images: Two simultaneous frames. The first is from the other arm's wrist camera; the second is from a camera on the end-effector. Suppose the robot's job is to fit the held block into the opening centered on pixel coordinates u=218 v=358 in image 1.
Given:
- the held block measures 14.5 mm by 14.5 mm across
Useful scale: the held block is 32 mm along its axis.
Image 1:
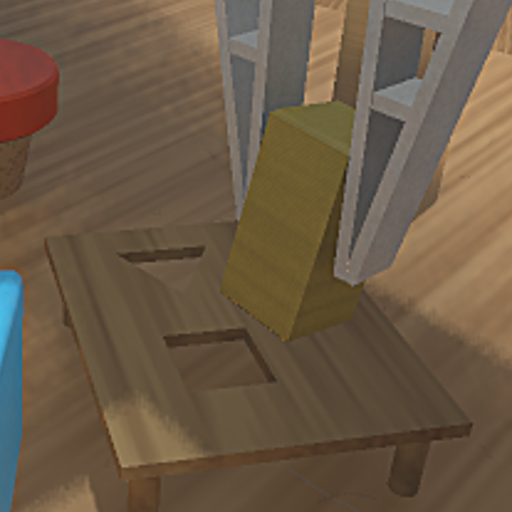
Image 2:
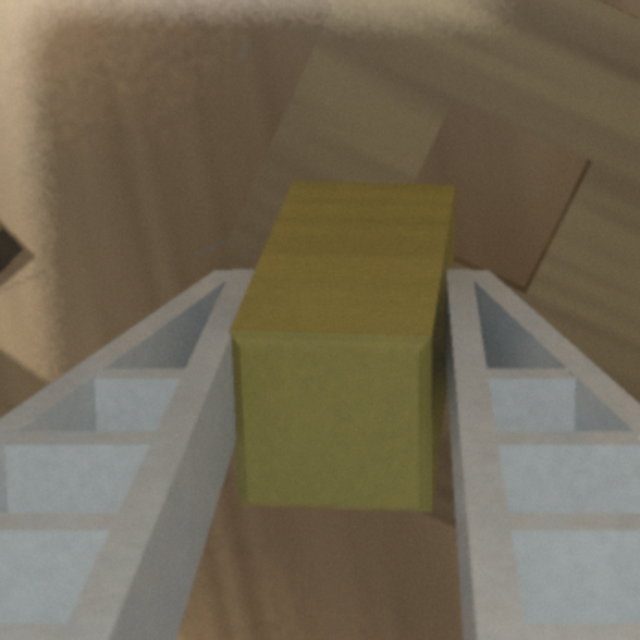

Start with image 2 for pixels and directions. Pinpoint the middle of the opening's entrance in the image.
x=490, y=197

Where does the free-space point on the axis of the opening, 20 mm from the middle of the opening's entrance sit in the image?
x=498, y=250

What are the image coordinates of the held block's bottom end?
x=375, y=253

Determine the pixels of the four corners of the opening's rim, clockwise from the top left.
x=454, y=98, x=592, y=161, x=526, y=294, x=389, y=233

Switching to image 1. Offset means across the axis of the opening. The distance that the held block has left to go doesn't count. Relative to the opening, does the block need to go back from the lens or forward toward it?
Back from the lens, 6 mm.

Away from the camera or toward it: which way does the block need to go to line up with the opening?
away

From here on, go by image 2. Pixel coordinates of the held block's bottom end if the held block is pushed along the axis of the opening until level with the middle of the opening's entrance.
x=381, y=211

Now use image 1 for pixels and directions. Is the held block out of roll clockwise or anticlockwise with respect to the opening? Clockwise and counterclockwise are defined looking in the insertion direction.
anticlockwise

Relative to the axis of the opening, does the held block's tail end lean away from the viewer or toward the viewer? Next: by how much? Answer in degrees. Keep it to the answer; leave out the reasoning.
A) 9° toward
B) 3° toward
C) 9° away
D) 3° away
D

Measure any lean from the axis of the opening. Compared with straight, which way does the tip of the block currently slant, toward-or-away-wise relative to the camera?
Toward the camera

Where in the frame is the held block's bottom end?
x=283, y=309

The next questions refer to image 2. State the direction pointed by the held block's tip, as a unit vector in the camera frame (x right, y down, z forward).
[0.08, -0.36, 0.93]

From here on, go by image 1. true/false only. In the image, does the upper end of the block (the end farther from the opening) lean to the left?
false

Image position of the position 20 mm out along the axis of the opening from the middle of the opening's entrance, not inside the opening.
x=229, y=259

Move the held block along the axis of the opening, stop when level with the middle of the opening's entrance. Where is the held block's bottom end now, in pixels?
x=271, y=389

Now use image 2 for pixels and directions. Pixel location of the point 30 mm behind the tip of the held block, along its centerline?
x=334, y=415

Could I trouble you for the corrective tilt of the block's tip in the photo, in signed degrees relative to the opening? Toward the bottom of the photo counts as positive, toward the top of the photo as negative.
+8°

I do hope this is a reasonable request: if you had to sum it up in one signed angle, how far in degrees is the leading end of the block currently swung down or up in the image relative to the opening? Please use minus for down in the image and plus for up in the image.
+8°
